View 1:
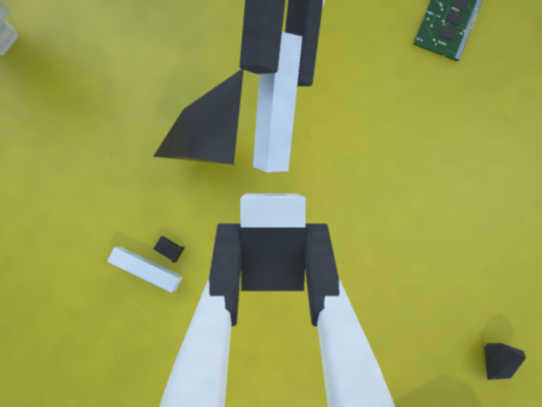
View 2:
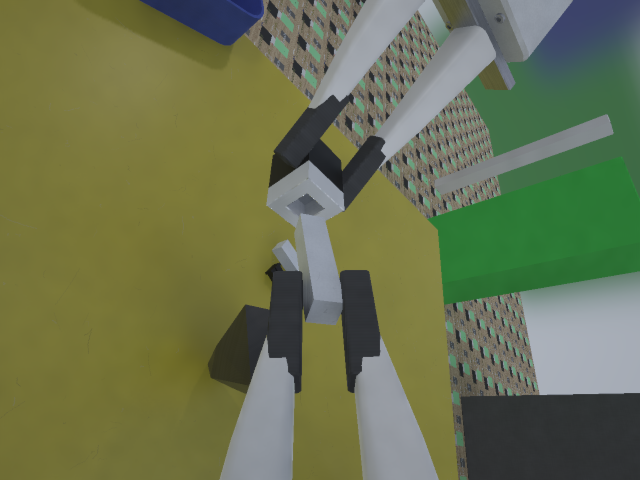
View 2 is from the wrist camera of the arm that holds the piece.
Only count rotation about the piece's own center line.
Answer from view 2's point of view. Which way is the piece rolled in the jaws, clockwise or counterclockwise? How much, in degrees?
16.1° clockwise
